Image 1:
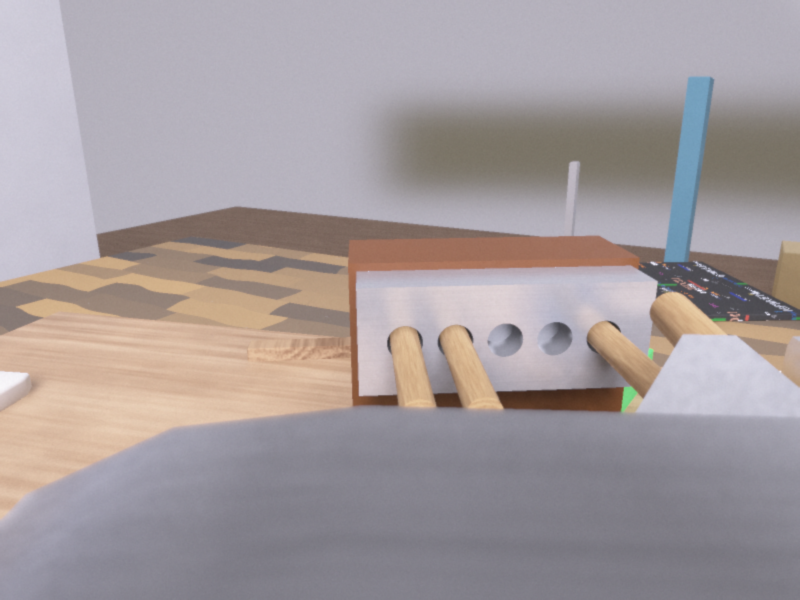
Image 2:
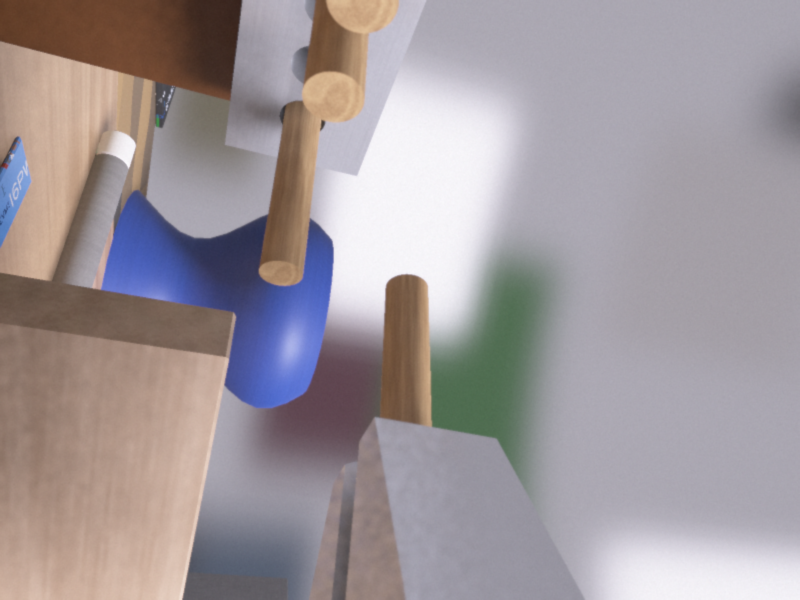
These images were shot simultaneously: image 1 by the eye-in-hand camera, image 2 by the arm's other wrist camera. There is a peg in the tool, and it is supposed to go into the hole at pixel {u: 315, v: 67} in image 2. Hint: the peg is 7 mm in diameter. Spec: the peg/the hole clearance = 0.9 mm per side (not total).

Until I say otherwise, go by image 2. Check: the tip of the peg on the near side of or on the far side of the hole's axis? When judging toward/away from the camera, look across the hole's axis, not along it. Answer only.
far side
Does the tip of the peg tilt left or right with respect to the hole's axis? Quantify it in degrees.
right, 1°
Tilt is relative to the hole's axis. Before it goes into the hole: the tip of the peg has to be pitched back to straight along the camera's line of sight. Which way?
Toward the lens
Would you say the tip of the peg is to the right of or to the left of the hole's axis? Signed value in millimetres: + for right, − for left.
17.6
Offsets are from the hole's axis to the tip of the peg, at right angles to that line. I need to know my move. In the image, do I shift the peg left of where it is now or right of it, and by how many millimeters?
Left of it, 17.6 mm
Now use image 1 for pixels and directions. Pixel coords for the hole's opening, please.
(554, 338)
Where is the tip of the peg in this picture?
(670, 310)
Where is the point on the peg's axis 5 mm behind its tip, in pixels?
(680, 321)
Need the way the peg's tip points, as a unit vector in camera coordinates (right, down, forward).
[0.06, -0.35, 0.94]
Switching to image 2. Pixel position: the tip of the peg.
(406, 288)
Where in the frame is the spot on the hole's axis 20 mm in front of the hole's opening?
(305, 148)
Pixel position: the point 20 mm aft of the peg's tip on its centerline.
(405, 395)
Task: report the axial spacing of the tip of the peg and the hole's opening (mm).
37.6 mm
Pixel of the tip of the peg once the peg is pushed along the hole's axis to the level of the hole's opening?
(407, 126)
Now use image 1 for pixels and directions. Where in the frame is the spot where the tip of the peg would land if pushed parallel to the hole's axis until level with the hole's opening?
(592, 259)
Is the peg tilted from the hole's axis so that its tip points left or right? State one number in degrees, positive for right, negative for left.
7
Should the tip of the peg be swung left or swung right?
It should be swung left.
